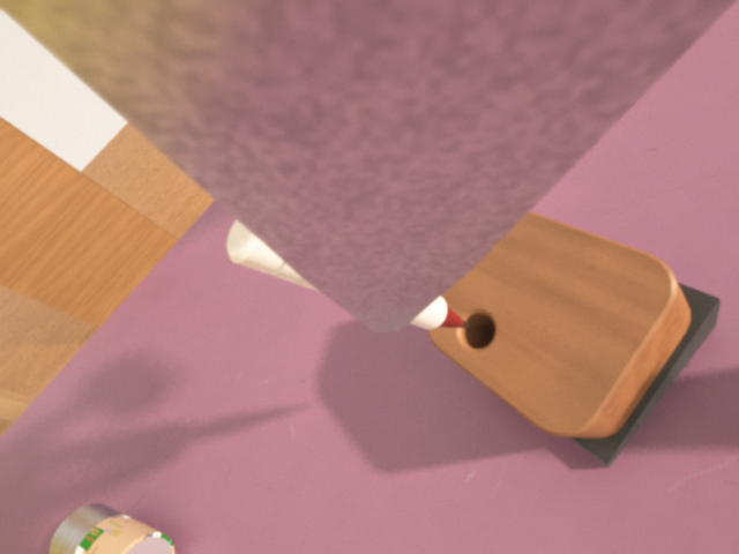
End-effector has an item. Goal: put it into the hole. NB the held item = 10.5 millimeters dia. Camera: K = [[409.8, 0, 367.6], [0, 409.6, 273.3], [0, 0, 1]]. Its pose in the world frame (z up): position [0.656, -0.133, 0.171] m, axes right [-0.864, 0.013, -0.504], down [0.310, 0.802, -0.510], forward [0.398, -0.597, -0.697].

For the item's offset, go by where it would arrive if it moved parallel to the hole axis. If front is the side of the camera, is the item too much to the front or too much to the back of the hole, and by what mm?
Too much to the front, 1.0 mm.

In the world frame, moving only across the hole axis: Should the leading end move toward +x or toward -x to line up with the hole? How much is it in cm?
0.08 cm +x

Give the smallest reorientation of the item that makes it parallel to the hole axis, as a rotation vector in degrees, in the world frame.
[0, 0, 0]

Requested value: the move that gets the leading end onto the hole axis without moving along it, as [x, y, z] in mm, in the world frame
[0.8, -0.6, -0.1]

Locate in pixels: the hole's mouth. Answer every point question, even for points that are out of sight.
[476, 330]

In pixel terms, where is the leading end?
[468, 326]

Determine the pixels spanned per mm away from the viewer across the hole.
2.6

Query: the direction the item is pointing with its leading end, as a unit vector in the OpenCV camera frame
[0.66, 0.29, 0.70]

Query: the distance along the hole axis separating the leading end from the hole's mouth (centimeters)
0.75

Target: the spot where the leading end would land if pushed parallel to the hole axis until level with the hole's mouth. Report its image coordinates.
[478, 330]

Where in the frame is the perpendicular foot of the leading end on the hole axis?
[465, 325]
